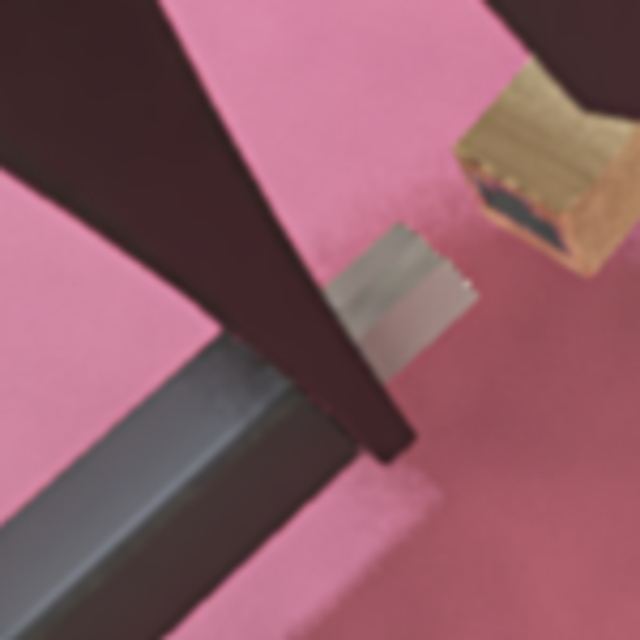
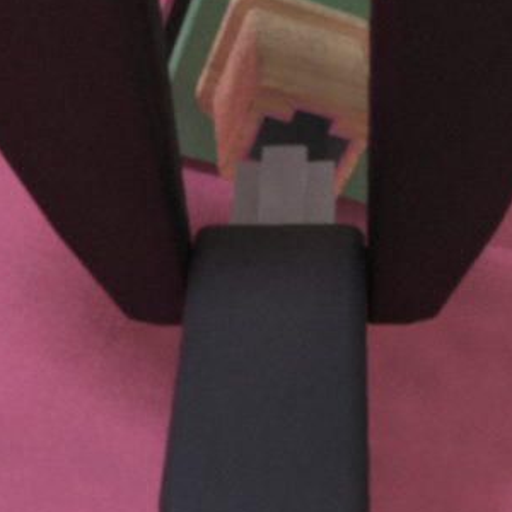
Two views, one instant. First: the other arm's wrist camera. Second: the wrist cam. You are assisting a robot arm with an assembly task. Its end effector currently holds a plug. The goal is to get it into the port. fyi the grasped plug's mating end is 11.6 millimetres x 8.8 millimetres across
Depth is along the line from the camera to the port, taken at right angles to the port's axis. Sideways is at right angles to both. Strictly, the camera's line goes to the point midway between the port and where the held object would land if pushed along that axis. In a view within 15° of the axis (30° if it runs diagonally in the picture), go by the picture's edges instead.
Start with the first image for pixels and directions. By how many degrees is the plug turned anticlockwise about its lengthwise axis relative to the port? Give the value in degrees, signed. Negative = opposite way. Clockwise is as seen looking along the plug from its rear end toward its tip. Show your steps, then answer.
Across its tip, its midline runs from x=415, y=233 to x=457, y=285
Matched to the port, that would run from x=425, y=241 to x=447, y=277
So it's rolled about 24° anticlockwise
Answer: +24
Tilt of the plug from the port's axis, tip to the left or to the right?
right
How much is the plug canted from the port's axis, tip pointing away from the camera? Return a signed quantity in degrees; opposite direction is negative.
-4
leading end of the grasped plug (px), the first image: x=436, y=259
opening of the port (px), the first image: x=520, y=215
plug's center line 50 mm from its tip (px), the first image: x=72, y=591
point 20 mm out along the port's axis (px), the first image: x=405, y=350
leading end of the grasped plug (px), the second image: x=286, y=183
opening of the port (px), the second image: x=298, y=148
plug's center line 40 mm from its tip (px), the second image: x=272, y=441
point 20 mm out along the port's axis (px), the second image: x=316, y=257
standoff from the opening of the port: 9.9 mm
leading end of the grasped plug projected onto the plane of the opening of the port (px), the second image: x=278, y=131
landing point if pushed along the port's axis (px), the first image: x=493, y=194
